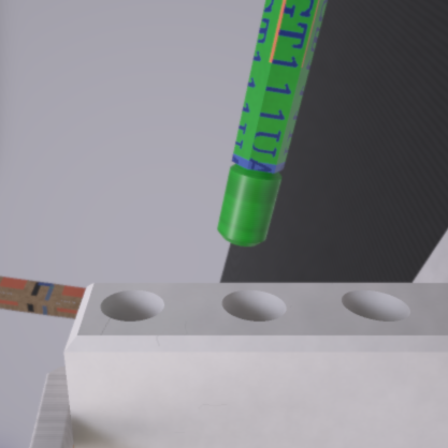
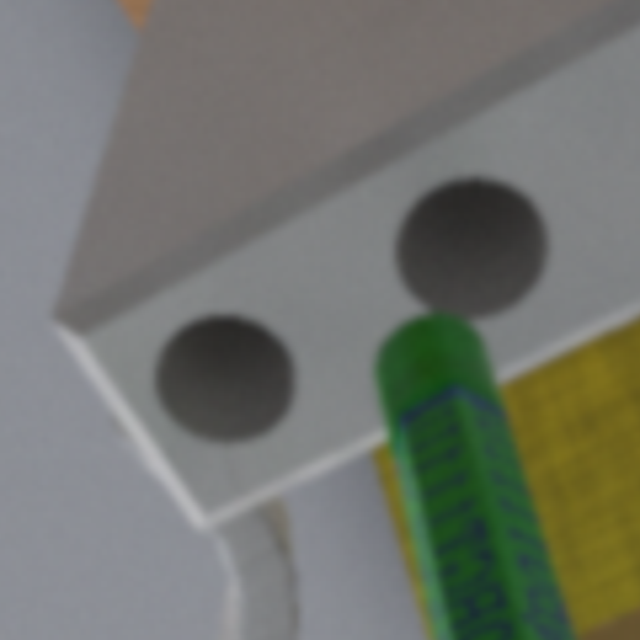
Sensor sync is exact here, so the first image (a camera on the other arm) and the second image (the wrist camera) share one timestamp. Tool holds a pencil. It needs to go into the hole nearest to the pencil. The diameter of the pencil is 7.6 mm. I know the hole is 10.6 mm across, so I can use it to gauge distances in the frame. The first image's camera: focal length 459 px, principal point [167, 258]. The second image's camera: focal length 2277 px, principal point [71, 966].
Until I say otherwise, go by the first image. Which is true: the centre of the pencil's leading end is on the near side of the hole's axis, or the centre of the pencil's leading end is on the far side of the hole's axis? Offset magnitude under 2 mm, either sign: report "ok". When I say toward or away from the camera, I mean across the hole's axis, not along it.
ok
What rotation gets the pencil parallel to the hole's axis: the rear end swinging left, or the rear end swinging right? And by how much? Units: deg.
Left, 8.7°
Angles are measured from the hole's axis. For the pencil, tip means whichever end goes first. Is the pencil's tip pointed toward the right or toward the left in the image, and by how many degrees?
Toward the left, 8.7°
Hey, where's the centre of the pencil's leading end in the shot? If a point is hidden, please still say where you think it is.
[239, 238]
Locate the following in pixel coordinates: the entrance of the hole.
[253, 304]
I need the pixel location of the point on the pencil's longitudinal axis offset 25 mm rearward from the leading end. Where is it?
[280, 66]
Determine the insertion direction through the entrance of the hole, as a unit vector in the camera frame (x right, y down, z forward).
[0.00, 0.92, 0.40]
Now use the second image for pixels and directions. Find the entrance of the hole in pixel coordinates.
[471, 250]
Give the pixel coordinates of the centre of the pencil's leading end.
[429, 360]
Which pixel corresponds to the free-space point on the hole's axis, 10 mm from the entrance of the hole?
[468, 318]
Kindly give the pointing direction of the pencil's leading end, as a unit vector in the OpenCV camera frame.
[0.00, -0.64, 0.76]
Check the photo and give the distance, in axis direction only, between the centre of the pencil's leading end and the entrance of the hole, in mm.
12.0 mm
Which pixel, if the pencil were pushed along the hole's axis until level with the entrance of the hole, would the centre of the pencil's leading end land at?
[434, 277]
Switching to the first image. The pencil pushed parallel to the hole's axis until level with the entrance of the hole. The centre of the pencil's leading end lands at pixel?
[235, 306]
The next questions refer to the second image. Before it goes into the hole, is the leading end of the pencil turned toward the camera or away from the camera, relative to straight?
away
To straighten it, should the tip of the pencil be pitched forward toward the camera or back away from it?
The tip should be pitched forward toward the camera.
